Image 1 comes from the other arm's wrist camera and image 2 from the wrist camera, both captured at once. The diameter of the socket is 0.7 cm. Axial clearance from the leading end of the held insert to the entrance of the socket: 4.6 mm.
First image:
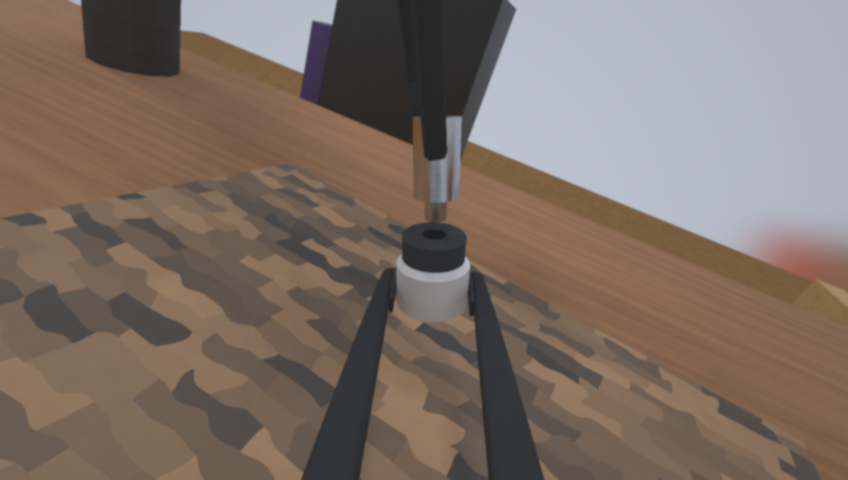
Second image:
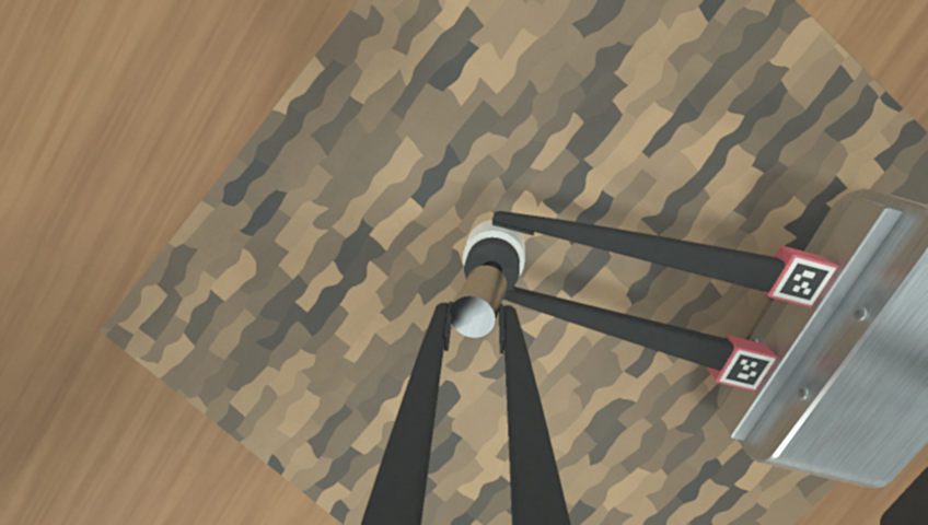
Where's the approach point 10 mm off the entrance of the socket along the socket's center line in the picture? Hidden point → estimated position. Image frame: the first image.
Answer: [435, 200]
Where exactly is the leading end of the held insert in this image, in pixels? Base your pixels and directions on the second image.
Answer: [490, 276]
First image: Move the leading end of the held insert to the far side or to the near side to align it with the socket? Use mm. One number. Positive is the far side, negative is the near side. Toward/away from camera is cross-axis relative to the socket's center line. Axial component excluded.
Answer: -0.1
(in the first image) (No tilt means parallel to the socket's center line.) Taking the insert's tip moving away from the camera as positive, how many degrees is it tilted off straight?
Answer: -6.2°
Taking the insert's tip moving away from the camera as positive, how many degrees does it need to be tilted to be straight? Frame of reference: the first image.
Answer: 6.2°
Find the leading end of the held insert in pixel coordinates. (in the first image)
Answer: [435, 219]
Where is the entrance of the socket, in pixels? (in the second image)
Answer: [491, 270]
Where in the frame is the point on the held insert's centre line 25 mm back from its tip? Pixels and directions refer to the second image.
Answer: [473, 313]
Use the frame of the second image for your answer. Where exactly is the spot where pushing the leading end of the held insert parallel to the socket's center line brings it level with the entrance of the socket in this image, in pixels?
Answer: [491, 270]
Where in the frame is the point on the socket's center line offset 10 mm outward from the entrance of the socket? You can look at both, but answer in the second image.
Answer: [489, 283]
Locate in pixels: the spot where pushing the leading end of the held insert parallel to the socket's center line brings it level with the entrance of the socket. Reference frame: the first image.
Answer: [435, 234]
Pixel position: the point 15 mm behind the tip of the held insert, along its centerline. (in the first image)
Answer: [436, 164]
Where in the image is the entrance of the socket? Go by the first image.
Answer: [434, 234]
